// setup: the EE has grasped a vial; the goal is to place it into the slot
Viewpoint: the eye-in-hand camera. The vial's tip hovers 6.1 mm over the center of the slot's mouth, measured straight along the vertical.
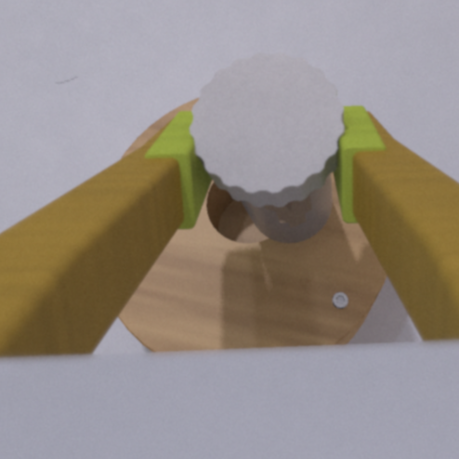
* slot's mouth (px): [249, 201]
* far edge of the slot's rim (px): [244, 162]
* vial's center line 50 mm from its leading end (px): [271, 133]
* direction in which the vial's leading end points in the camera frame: [0.06, 0.43, 0.90]
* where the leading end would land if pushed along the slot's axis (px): [291, 209]
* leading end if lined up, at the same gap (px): [247, 193]

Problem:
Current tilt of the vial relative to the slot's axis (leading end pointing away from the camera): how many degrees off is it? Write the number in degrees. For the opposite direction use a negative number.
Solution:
3.9

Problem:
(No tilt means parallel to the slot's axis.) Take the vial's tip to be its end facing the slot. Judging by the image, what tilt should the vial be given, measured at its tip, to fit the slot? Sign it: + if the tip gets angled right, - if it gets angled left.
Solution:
-4.0°

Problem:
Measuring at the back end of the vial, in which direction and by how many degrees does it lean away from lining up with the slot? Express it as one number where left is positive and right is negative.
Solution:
+4.0°

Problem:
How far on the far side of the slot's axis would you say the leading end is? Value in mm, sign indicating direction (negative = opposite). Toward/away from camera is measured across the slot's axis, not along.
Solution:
-4.8

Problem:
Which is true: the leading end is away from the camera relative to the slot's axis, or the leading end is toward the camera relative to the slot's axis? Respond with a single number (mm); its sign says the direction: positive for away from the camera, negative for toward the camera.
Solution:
-4.8
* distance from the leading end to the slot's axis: 12.9 mm
